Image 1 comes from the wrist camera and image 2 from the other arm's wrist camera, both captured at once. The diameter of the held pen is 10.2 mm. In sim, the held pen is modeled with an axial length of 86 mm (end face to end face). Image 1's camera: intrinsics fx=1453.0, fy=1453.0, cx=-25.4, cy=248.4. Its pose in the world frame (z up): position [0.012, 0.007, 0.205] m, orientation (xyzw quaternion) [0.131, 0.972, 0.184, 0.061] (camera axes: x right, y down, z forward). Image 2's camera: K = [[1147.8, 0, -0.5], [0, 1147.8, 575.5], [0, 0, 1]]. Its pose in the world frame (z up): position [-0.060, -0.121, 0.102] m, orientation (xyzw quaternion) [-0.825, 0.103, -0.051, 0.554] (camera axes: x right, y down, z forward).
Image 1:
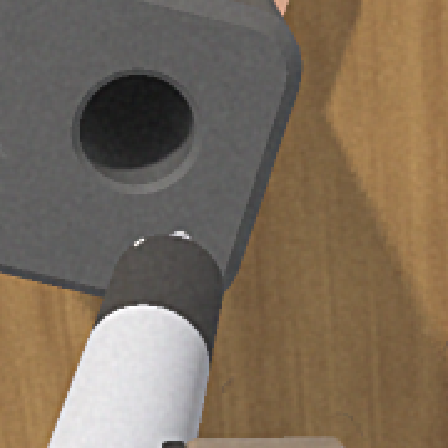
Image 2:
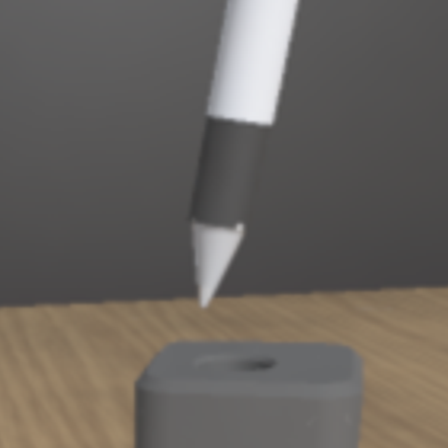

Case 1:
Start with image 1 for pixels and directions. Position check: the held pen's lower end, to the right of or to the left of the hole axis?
Right
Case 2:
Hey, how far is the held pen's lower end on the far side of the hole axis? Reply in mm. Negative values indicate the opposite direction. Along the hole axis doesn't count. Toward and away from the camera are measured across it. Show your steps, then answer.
Image 1: leading end at (181, 235), hole at (137, 132)
Image 2: leading end at (203, 305), hole at (234, 362)
Let g be the gap along the axis, d the offset away from image 1's camera, and s the offset to the right in image 1
s ≈ 3.0 mm
In image 1 it looks 10.7 mm out along the axis: 0.3 g + 0.95 d - 0.03 s = 10.7
In image 2 it looks 9.2 mm out along the axis: 0.98 g + 0.2 d - 0.07 s = 9.2
Solving: g = 7.8 mm, d = 8.9 mm
So: 8.9
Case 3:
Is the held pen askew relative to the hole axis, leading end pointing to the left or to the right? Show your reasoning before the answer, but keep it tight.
Leading end at (181, 235)
30 mm back along its center line: (145, 367)
If it were straight, that would be at (204, 371)
The difference has a component of 58.1 px to the left
At about 12.46 px/mm, that's 58.1 / 12.46 = 4.7 mm
Its rear end leans asin(4.7 / 30) = 9° that way, so its leading end points to the right
So: Right
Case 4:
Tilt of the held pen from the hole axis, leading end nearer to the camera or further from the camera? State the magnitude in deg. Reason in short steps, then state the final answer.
Leading end at (181, 235)
30 mm back along its center line: (145, 367)
If it were straight, that would be at (204, 371)
The difference has a component of 9.9 px nearer to the camera
At about 11.08 px/mm, that's 9.9 / 11.08 = 0.9 mm
Its rear end leans asin(0.9 / 30) = 2° that way, so its leading end points further from the camera
So: 2° further
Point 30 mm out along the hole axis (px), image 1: (149, 240)
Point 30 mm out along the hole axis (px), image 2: (243, 166)
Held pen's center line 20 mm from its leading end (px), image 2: (227, 180)
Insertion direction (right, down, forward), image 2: [0.03, 0.92, 0.38]
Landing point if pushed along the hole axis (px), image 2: (201, 352)
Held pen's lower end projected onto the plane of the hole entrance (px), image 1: (176, 208)
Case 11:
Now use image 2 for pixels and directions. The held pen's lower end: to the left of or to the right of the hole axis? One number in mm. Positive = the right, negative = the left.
-5.5
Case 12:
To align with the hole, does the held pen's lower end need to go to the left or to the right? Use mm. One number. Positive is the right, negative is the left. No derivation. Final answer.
5.5
